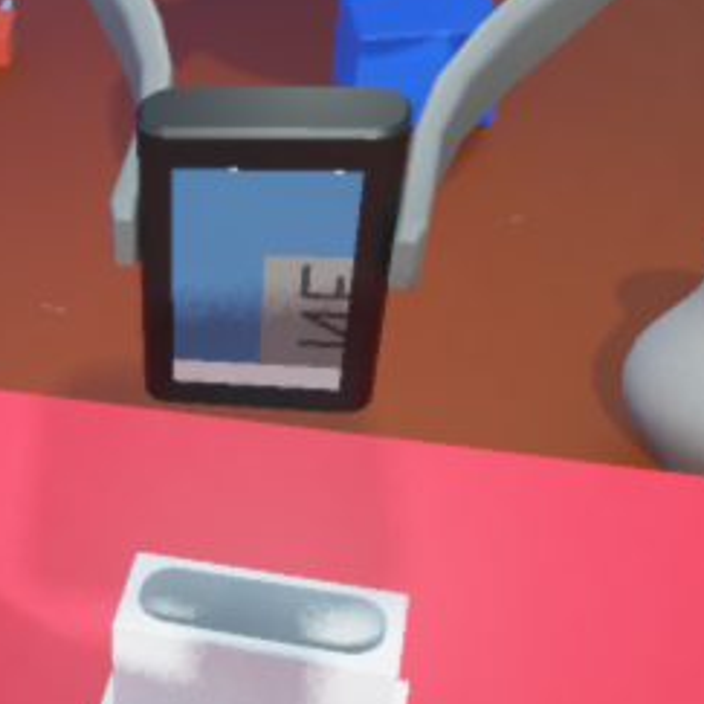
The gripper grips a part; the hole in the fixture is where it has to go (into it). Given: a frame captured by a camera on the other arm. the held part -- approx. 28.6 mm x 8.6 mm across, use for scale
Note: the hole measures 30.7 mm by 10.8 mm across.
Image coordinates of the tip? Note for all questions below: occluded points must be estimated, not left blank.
(256, 387)
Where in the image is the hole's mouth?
(259, 609)
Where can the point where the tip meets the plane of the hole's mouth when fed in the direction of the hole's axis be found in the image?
(247, 500)
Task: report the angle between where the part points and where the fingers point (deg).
90
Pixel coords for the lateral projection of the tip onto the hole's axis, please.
(270, 492)
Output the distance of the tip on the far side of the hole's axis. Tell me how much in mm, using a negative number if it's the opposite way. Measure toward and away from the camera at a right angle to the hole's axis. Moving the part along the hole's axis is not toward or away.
21
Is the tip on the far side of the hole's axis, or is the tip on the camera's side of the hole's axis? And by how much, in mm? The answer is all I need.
21 mm to the far side
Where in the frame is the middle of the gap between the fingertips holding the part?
(258, 254)
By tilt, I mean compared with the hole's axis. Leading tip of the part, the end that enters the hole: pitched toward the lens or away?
Away
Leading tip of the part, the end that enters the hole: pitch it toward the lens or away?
Toward the lens
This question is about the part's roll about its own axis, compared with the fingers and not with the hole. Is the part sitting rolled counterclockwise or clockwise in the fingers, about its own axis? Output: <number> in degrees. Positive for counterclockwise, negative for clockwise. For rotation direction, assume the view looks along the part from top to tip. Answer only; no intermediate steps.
5
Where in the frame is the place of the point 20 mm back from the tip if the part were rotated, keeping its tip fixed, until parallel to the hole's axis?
(267, 253)
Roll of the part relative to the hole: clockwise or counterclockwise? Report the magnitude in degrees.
5° counterclockwise
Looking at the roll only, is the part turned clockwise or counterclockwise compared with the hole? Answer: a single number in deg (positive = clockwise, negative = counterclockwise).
-5
